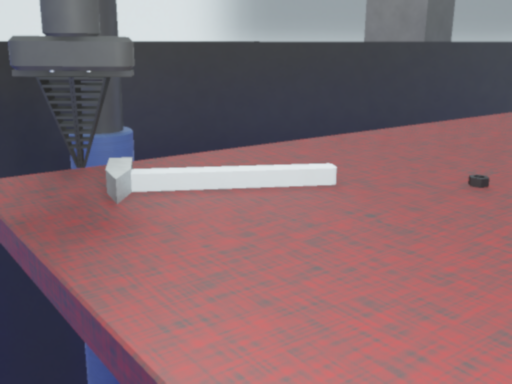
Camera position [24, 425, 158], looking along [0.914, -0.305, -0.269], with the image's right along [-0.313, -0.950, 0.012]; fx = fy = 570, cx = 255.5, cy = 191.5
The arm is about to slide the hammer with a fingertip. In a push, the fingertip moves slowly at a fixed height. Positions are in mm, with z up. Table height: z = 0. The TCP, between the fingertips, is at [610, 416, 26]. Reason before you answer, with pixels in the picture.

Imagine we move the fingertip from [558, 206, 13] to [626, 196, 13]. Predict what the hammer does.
Center of mass: [135, 177]
Path: [293, 178] to [279, 163]
Looking along the push, its line passes 163 mm right of the center of mass.
Pushing on the right turns it counterclockwise.
Answer: It slides, and turns counterclockwise by about 20° (seen from above).
